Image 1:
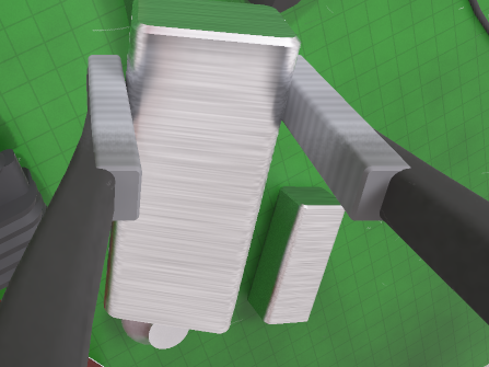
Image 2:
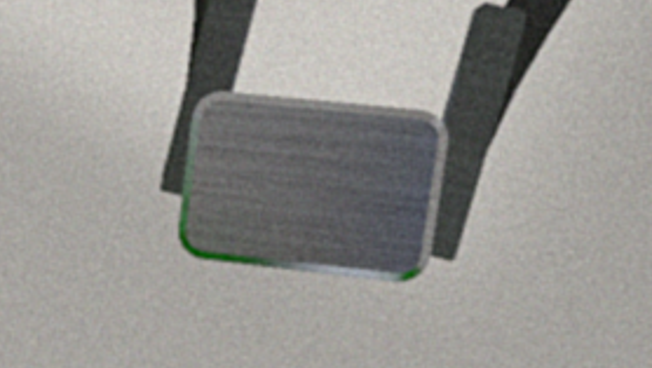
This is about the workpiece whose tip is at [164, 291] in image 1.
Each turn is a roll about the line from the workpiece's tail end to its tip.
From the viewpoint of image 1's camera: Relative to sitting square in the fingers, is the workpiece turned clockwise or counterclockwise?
Clockwise

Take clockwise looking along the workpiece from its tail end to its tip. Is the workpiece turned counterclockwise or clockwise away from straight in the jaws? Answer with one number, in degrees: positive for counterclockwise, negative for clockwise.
-7

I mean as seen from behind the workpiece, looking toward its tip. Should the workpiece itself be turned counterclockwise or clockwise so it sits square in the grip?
Counterclockwise

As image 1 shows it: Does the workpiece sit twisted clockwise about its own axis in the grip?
Yes
